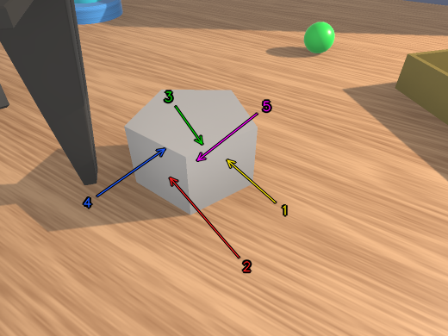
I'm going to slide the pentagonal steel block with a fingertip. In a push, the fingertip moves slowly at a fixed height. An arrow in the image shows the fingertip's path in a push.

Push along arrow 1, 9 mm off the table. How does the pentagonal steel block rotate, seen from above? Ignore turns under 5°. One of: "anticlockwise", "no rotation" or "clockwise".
anticlockwise
